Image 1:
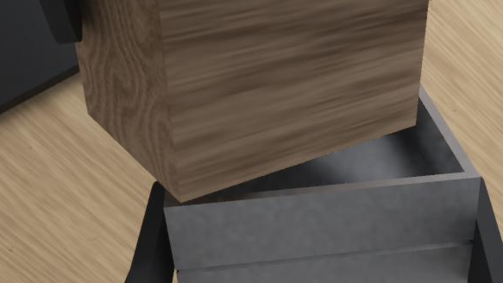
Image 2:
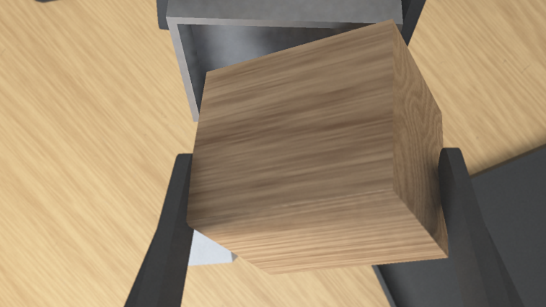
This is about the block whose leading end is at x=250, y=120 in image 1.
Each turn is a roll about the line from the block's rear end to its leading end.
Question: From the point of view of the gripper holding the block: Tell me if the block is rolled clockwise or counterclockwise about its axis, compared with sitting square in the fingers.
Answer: Counterclockwise
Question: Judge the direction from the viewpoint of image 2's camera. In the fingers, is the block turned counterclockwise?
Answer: Yes
